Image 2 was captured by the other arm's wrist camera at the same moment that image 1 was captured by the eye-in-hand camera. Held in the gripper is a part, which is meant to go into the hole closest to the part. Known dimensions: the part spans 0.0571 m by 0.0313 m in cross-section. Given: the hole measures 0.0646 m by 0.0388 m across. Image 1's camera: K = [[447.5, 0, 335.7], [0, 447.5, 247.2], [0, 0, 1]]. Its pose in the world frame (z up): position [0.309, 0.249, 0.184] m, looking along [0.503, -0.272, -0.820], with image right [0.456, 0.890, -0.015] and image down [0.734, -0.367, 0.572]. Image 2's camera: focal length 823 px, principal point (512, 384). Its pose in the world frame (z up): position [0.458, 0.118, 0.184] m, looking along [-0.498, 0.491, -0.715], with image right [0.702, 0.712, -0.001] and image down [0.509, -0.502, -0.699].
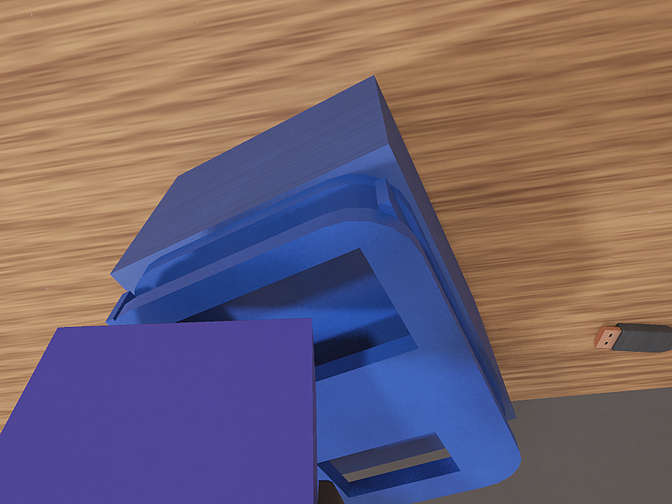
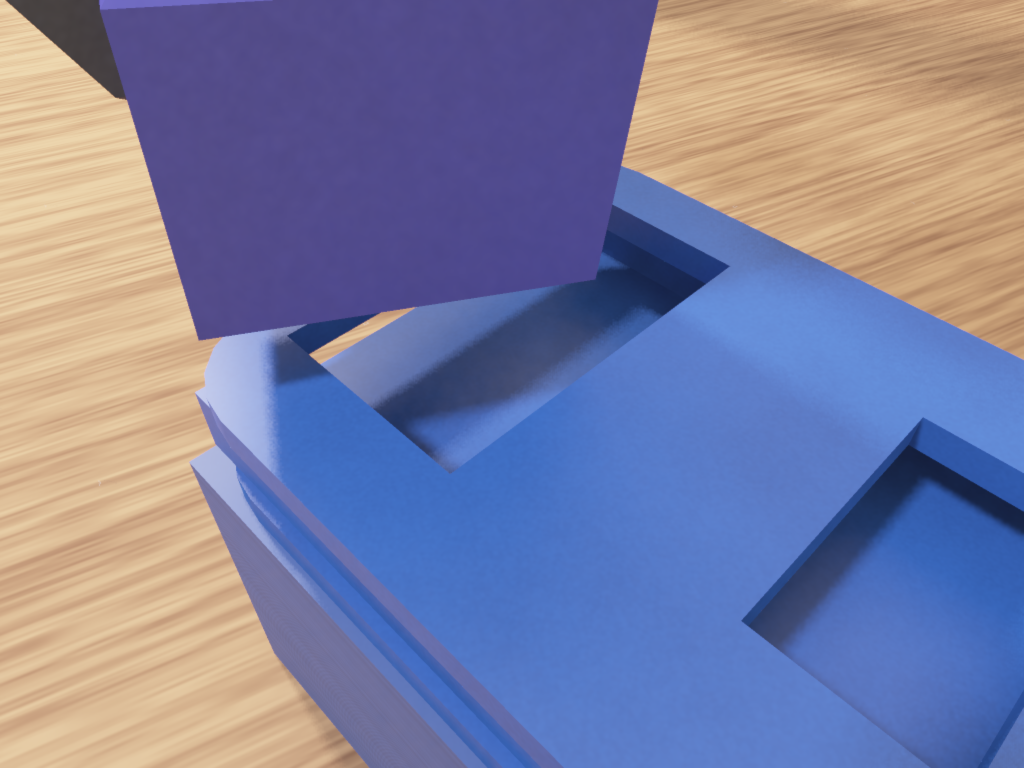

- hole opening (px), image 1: (285, 340)
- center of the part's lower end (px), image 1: (200, 361)
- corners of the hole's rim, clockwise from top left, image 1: (149, 333), (359, 247), (418, 348), (229, 410)
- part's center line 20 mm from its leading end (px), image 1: (183, 438)
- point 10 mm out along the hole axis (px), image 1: (281, 369)
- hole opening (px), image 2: (518, 299)
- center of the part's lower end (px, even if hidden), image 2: (386, 240)
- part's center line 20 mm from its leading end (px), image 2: (382, 126)
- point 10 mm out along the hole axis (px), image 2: (519, 249)
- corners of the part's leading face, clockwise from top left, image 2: (189, 201), (527, 163), (589, 280), (204, 339)
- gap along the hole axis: 12 mm
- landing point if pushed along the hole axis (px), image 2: (394, 302)
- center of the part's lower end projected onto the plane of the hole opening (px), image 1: (212, 326)
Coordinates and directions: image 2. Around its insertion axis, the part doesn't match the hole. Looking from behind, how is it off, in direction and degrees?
Clockwise by 27°
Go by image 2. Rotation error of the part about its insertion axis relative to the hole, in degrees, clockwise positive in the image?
+27
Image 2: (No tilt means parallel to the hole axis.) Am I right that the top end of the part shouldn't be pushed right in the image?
Yes
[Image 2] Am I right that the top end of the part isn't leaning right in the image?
No
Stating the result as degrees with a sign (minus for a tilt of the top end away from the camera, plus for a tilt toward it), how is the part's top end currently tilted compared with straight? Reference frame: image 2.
+5°
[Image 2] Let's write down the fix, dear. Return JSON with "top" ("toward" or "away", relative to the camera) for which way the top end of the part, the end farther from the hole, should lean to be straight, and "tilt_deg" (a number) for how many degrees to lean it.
{"top": "away", "tilt_deg": 5}
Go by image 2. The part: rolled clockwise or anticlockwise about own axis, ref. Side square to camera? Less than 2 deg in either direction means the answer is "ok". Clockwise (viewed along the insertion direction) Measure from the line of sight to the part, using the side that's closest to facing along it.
anticlockwise
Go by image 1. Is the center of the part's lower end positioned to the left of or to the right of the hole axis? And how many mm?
20 mm left
